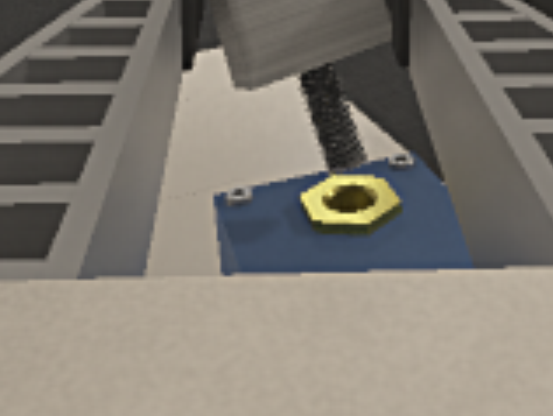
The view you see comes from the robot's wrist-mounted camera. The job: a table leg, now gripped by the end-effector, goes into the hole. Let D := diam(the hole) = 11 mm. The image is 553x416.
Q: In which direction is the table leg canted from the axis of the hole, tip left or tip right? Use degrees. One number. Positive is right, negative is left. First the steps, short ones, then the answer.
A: Tip at (347, 166)
30 mm back along its center line: (303, 36)
If it were straight, that would be at (337, 36)
The difference has a component of 34.6 px left
At about 4.53 px/mm, that's 34.6 / 4.53 = 7.6 mm
Its rear end leans asin(7.6 / 30) = 15° that way, so its tip points right
Answer: 15
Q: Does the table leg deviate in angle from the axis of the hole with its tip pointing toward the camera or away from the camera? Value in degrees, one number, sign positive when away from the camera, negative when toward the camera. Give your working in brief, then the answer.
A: If it were straight, the table leg would be seen about 63° from end-on
It's seen about 80° from end-on
Its rear end leans 80 - 63 = 17° away from the camera, so its tip points toward the camera
Answer: -17
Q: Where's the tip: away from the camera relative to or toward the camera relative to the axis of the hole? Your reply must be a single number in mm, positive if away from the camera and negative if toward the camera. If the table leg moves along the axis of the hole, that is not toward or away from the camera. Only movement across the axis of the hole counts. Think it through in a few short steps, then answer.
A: Tip at (347, 166), hole at (349, 198)
Gap along the axis ≈ 9.5 mm
Pushed straight in, it lands at (351, 206)
Its miss has a component of 8.2 px toward the camera
Scale that way ≈ 2.27 px/mm
Offset = 8.2 / 2.27 = 3.6 mm
Answer: -3.6
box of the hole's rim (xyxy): [325, 186, 373, 210]
